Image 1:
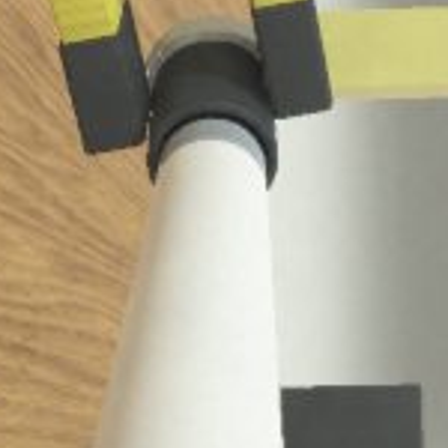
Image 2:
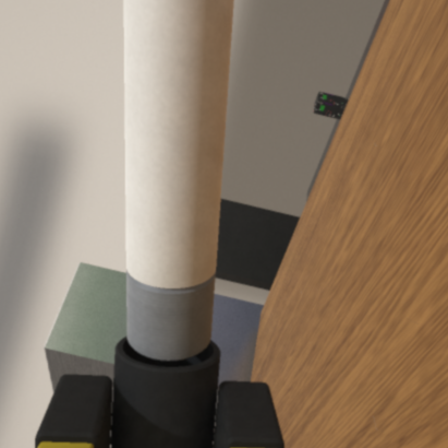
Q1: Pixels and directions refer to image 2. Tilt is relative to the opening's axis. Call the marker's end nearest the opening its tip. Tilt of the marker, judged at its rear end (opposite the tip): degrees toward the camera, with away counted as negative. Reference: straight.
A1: 14°

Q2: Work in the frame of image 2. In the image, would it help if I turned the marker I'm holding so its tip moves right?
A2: No

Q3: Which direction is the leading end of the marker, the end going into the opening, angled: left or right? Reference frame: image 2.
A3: right
